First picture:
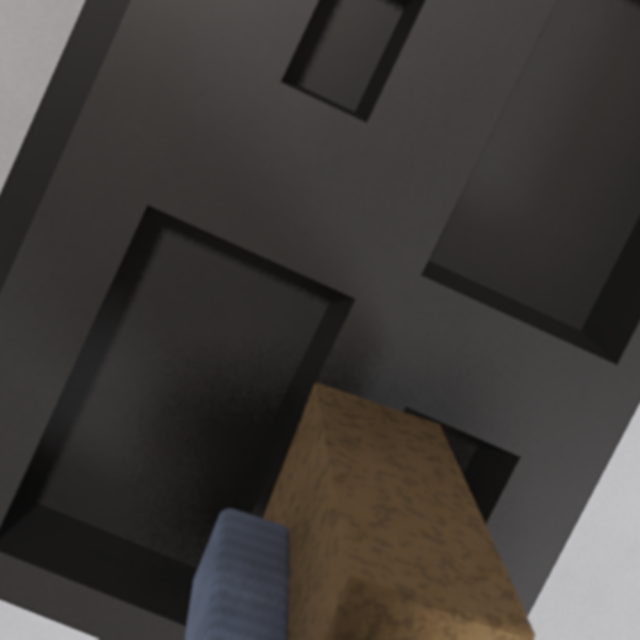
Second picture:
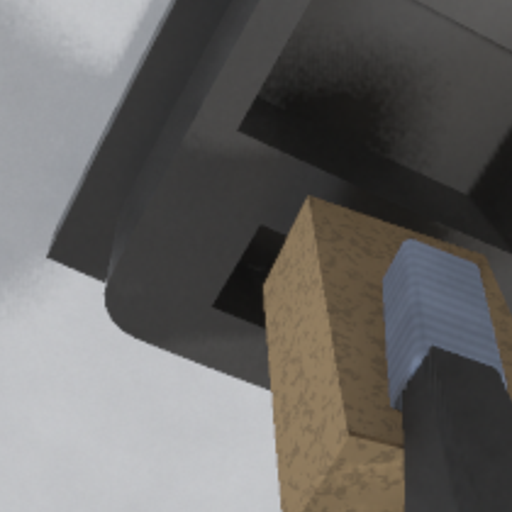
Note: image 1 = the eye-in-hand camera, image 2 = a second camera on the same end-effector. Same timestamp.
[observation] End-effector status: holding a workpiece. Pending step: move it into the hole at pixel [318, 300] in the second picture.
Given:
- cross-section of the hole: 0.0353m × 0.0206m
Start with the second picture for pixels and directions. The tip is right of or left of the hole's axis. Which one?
Right
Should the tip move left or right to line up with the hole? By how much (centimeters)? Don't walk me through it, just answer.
Left, 1.13 cm
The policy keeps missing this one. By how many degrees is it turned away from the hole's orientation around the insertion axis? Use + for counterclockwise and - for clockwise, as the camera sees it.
4.9°
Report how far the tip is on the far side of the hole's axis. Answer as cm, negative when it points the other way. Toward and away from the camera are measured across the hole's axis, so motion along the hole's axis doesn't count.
-1.11
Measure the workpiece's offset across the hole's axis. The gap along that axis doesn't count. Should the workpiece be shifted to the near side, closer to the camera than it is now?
No
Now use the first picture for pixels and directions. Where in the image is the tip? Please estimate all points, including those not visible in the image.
(336, 506)
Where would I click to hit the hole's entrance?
(415, 527)
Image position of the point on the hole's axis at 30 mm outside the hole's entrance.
(446, 625)
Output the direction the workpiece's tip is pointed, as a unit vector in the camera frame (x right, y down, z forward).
[-0.07, -0.16, 0.98]
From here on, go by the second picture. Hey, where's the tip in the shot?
(374, 270)
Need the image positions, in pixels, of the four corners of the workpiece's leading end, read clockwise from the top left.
(309, 196), (481, 255), (434, 335), (266, 283)
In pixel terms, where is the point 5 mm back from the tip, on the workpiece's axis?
(378, 285)
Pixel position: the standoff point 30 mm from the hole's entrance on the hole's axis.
(334, 401)
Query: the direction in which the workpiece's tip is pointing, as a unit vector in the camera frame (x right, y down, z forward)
[-0.14, -0.32, 0.94]
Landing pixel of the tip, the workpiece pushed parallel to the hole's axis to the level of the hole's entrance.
(367, 241)
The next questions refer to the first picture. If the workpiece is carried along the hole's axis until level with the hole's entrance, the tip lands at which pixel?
(331, 480)
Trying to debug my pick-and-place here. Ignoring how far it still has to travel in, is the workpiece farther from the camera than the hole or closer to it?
Closer
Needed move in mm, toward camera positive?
-11.4 mm
